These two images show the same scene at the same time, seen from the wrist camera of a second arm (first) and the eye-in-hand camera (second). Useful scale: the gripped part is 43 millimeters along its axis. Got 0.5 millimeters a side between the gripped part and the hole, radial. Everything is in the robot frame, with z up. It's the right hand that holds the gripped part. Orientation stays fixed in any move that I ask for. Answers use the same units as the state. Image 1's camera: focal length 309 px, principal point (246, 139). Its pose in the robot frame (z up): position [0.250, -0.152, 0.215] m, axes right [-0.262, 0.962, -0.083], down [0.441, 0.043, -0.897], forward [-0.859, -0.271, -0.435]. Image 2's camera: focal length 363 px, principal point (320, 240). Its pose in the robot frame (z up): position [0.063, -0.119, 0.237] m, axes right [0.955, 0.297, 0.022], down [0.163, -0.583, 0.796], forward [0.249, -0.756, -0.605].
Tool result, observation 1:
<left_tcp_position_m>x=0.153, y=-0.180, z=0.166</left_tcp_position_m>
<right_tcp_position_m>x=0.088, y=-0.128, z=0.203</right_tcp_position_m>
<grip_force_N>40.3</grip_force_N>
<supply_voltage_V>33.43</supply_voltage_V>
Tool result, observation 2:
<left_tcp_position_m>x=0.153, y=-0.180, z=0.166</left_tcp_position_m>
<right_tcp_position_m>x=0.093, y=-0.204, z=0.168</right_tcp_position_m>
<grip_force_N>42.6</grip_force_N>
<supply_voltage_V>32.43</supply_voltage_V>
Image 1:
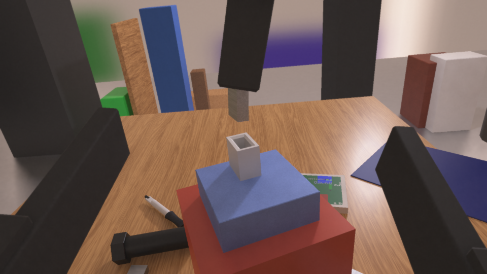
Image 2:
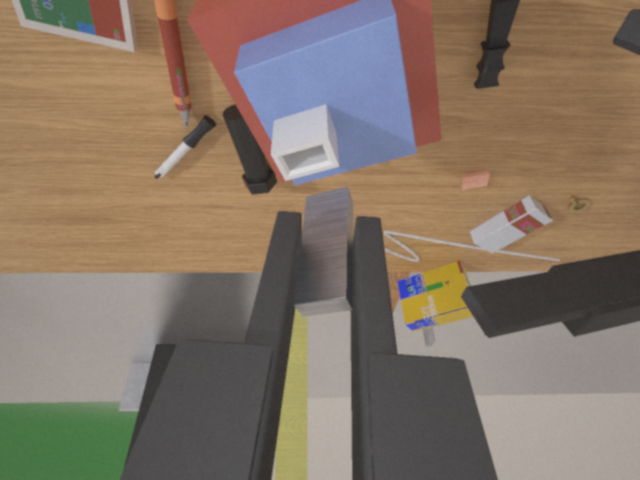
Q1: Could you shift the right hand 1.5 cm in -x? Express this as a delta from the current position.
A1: x=-0.015, y=0.000, z=0.000
